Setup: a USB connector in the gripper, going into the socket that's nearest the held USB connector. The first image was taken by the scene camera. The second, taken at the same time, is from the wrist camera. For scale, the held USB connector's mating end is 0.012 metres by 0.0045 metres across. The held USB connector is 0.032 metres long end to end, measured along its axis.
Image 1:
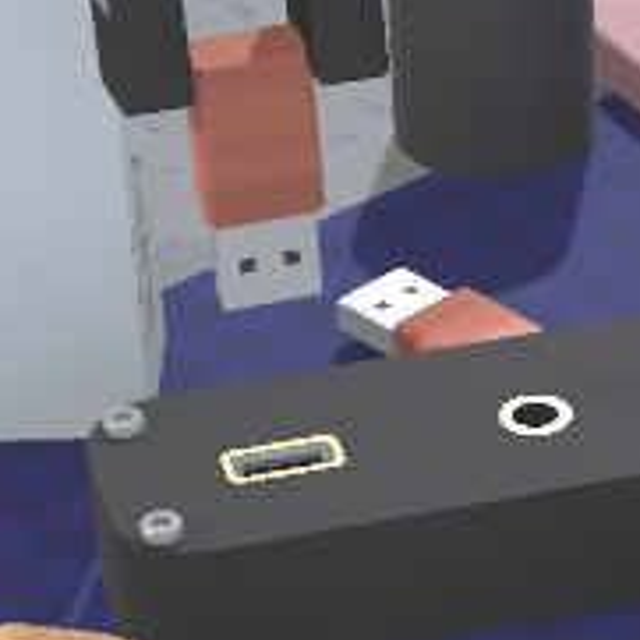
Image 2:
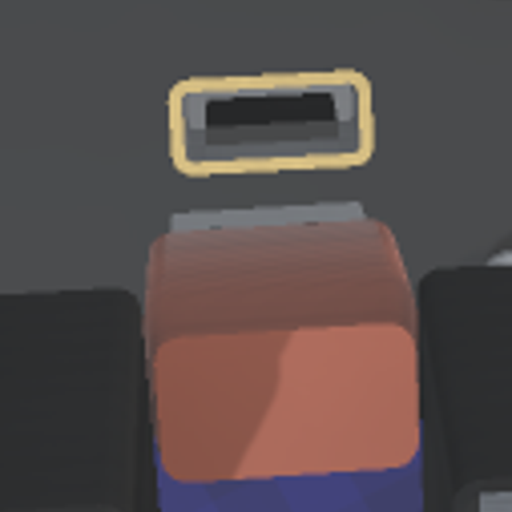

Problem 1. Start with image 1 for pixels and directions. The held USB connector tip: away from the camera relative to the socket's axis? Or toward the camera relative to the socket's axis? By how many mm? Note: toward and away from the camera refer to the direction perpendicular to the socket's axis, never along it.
3.5 mm away

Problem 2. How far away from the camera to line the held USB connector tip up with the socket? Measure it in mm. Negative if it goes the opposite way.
-3.5

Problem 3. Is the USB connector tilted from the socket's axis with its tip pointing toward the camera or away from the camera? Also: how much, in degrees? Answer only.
0 degrees

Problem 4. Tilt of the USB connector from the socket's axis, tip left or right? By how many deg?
1 degree right

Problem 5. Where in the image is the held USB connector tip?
(270, 294)

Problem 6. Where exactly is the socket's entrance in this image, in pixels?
(282, 459)

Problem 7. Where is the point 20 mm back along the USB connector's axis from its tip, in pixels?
(254, 143)

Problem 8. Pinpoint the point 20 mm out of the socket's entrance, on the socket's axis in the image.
(271, 316)

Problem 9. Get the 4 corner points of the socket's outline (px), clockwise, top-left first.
(227, 456), (328, 439), (338, 461), (236, 479)

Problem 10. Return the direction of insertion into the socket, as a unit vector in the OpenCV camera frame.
[0.03, 0.76, 0.65]

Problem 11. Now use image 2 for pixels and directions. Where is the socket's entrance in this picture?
(271, 123)

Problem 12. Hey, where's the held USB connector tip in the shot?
(268, 241)

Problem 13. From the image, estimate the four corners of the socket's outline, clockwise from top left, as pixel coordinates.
(180, 92), (357, 82), (361, 152), (185, 163)

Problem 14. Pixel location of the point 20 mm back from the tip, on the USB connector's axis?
(279, 332)

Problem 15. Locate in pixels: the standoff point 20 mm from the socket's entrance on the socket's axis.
(275, 184)

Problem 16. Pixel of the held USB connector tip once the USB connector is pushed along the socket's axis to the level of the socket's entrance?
(265, 170)

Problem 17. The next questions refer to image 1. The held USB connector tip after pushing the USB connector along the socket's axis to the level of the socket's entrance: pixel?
(282, 443)
